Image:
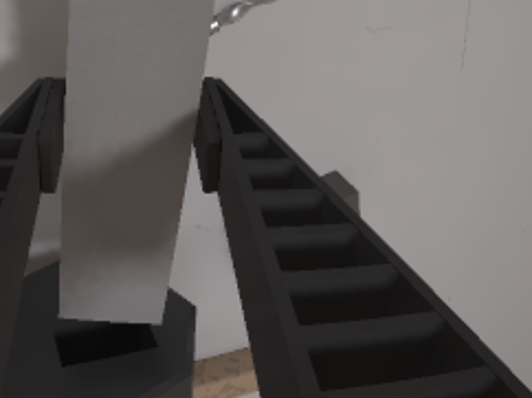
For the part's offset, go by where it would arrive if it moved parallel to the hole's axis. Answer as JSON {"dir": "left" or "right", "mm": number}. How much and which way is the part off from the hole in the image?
{"dir": "right", "mm": 3}
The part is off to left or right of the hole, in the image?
Right
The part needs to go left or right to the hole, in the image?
Left
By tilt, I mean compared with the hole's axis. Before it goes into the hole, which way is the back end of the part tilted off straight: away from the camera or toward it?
The back end is tilted 5° toward the camera.
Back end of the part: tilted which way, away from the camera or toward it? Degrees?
Toward the camera, 5°
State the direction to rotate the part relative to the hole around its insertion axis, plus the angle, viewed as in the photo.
counterclockwise, 15°
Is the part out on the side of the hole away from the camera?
Yes
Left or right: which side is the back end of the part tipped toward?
Right
